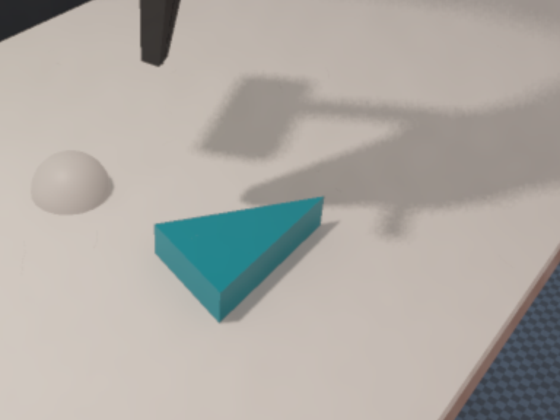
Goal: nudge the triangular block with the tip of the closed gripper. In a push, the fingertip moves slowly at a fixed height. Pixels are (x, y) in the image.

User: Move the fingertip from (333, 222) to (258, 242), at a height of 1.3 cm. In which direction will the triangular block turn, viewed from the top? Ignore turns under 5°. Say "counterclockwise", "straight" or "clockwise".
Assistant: counterclockwise
